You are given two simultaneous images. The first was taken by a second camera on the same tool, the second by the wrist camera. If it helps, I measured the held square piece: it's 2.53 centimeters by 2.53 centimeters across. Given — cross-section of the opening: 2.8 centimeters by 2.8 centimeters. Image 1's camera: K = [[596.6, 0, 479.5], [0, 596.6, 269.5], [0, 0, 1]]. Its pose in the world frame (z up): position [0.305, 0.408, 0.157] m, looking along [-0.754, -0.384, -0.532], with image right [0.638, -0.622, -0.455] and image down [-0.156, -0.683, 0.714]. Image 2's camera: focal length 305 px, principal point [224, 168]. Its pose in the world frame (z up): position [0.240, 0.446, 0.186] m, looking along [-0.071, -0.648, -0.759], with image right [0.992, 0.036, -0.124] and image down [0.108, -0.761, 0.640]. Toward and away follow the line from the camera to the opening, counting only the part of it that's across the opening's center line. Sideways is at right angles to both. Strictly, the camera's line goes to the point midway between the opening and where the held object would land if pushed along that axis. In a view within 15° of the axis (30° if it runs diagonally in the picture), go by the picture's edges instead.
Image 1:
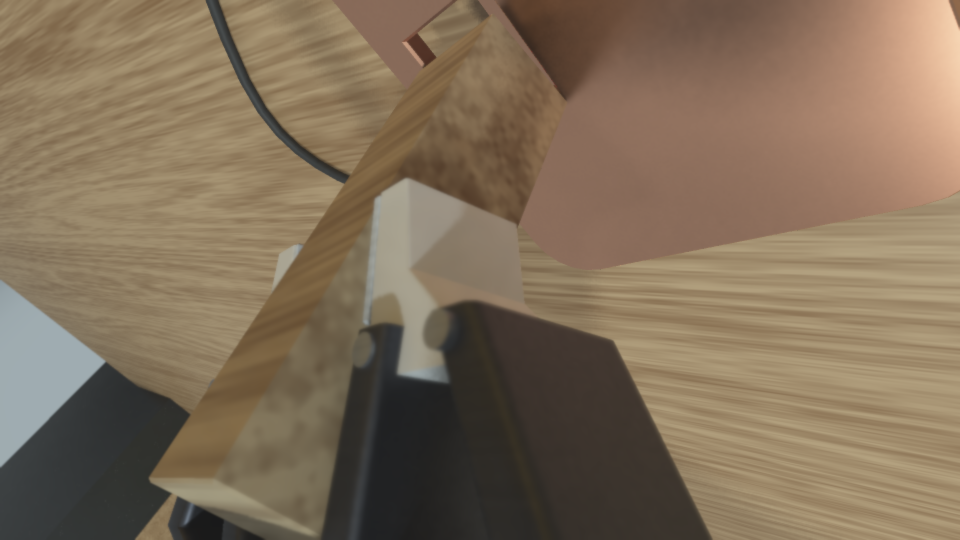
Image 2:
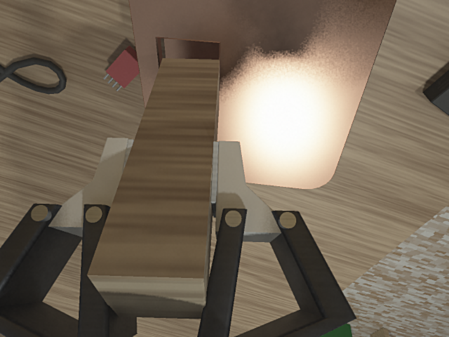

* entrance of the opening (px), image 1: [478, 66]
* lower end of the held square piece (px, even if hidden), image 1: [492, 85]
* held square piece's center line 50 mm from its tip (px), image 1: [407, 244]
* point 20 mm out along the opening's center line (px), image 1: [435, 115]
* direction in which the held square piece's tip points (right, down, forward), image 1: [0.32, -0.76, 0.57]
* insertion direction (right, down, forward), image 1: [0.46, -0.71, 0.53]
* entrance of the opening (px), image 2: [189, 71]
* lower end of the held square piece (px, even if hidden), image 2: [192, 83]
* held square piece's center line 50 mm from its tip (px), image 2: [179, 156]
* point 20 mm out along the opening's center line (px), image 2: [179, 90]
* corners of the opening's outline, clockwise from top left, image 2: [156, 38], [219, 43], [217, 101], [162, 95]
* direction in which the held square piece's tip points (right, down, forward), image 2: [0.02, -0.72, 0.69]
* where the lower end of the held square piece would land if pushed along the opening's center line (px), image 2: [193, 81]
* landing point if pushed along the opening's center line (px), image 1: [497, 79]
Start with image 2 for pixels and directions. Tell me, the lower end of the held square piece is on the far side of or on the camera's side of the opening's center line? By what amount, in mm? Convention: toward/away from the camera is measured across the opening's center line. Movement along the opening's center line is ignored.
far side, 3.3 mm
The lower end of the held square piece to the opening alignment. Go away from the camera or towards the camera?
towards
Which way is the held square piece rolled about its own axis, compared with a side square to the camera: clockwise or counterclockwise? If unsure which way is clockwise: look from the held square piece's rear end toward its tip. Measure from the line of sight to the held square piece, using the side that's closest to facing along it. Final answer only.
counterclockwise
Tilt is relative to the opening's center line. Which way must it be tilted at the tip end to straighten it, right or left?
right
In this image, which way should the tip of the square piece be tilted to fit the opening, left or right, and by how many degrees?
Right, 8 degrees
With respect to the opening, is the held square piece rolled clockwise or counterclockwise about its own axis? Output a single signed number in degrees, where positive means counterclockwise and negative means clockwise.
1
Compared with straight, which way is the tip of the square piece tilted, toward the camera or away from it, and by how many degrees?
Toward the camera, 2°
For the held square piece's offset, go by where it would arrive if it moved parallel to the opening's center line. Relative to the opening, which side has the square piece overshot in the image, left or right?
Right
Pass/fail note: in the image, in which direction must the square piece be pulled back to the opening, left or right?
Left
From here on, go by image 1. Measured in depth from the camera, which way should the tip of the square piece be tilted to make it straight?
Toward the camera
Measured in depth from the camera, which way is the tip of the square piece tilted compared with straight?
Away from the camera
